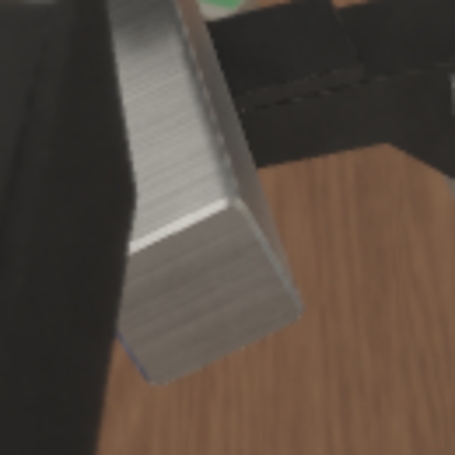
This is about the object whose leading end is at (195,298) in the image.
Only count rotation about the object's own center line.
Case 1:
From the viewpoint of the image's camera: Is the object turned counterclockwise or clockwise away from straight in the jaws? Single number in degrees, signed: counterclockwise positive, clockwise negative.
14
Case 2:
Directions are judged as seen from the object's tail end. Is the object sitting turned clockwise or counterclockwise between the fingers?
Clockwise
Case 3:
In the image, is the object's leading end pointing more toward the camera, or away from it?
Toward
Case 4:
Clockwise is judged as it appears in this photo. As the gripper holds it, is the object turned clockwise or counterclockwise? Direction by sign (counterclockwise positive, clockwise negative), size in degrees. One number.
14
